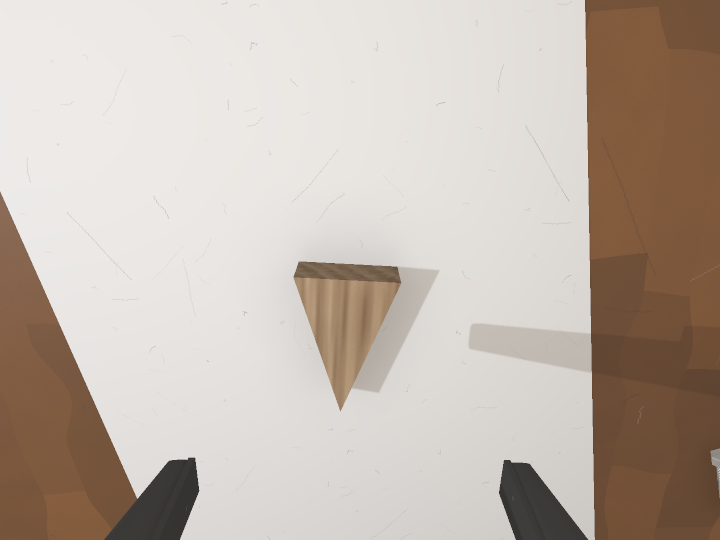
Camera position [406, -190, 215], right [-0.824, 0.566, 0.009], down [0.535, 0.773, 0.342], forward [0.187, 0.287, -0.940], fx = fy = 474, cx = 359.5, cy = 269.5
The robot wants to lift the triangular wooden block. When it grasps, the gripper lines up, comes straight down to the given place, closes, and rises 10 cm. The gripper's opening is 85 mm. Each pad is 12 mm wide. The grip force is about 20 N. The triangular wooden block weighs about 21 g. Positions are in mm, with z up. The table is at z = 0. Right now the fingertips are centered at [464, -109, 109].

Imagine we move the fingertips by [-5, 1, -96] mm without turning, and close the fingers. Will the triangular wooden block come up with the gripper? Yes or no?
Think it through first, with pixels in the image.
Open fingertips: [271, 317] and [452, 320]
Their height above the table: 13 mm
Way in: clear.
The fingers overlap it by 8 mm from their tips.
Width at the pads: 35 mm
Once gripped, the pads press on it about 20° from head-on.
Weight: about 21 g
Center of mass: [345, 316], 1 mm horizontally from the middle of where it's gripped
The pads can hold that.
Answer: Yes
